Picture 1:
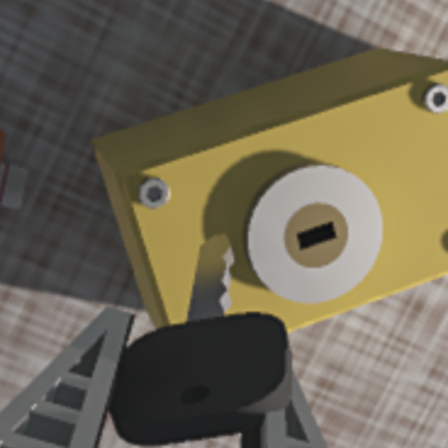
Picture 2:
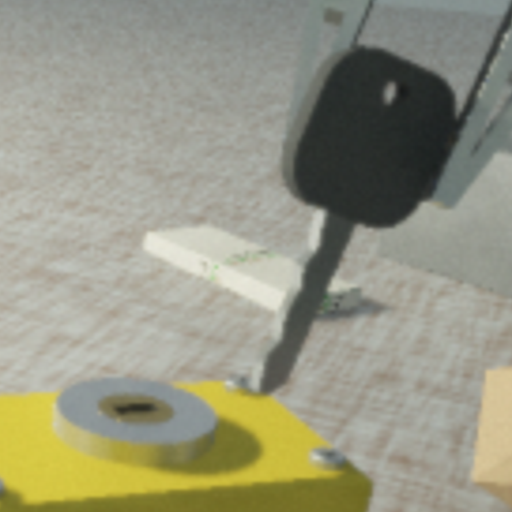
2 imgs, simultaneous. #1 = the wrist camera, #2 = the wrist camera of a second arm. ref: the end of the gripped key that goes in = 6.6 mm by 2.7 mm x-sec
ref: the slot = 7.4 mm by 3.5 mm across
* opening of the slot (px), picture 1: (316, 235)
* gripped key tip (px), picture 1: (221, 241)
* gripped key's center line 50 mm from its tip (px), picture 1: (197, 408)
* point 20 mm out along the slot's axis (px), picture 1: (355, 265)
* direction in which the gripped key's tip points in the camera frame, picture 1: [0.06, -0.42, 0.90]
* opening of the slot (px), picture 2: (135, 408)
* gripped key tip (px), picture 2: (258, 391)
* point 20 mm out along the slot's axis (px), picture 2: (150, 293)
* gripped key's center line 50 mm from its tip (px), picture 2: (391, 89)
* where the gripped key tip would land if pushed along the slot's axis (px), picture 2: (254, 417)
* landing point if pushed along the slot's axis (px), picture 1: (215, 234)
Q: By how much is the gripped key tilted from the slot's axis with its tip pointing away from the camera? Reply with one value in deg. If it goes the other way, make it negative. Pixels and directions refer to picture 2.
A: -15
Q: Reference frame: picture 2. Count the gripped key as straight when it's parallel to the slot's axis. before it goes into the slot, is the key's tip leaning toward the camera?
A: yes
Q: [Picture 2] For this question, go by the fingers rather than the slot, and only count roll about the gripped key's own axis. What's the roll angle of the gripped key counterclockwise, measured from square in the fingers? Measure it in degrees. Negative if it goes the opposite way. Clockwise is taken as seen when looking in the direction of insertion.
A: +31
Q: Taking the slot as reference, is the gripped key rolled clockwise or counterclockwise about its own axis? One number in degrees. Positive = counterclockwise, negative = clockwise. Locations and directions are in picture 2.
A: -2
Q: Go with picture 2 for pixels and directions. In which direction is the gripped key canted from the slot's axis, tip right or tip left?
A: left
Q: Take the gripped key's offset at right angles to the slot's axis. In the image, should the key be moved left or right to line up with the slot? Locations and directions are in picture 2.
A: Left
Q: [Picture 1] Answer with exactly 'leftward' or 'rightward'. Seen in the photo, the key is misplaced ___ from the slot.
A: leftward
